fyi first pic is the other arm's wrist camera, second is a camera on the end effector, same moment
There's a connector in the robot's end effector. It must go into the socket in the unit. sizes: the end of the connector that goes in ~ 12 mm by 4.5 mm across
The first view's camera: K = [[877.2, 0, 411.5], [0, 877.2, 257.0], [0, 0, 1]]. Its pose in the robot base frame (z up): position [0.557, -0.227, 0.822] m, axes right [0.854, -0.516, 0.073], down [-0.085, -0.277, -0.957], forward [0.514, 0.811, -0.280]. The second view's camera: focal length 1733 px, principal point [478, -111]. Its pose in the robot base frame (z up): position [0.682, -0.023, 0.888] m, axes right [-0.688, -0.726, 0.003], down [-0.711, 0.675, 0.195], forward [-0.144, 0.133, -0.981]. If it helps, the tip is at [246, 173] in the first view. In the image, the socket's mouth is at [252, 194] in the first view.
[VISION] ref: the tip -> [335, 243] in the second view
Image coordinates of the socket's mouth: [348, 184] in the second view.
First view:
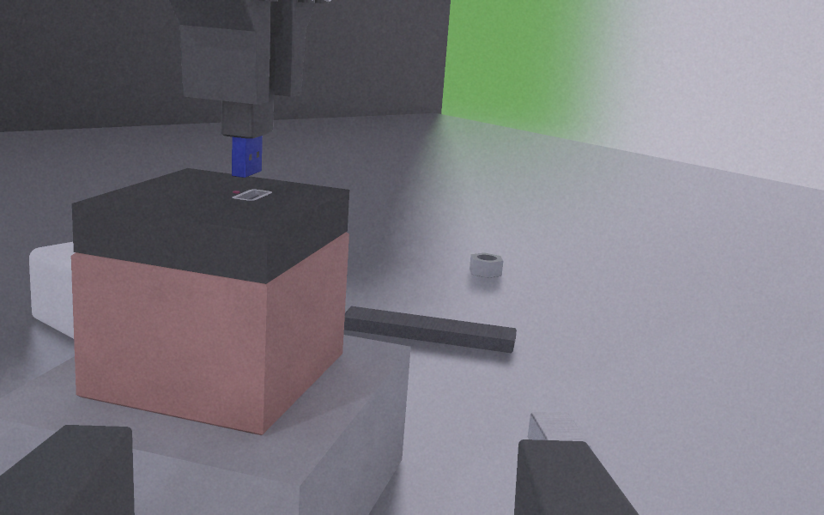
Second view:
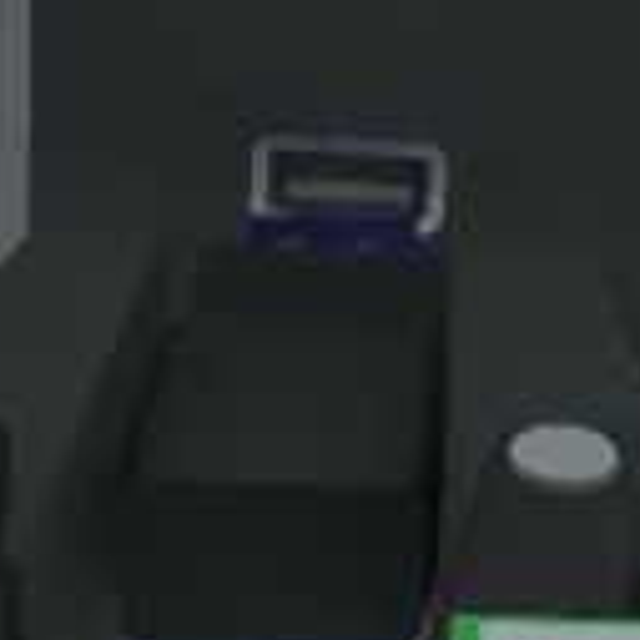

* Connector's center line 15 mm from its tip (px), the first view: [247, 123]
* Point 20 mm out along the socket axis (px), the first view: [254, 128]
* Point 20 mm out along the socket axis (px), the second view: [326, 295]
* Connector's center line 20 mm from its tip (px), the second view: [310, 370]
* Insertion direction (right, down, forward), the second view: [0.00, -0.20, 0.98]
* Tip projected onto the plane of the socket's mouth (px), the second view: [341, 211]
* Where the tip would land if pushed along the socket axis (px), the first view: [246, 193]

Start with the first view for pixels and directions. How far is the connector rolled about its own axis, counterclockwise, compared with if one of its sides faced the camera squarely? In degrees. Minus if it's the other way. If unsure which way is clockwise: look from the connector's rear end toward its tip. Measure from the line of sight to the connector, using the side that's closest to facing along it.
-24

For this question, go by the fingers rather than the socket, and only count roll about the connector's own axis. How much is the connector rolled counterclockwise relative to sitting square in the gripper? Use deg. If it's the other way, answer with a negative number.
0

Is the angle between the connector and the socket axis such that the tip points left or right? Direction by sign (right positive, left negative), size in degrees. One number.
0

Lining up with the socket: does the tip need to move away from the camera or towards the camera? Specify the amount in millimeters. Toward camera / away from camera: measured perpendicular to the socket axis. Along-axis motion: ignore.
1.3 mm towards

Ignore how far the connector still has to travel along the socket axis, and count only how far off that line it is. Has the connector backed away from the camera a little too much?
Yes
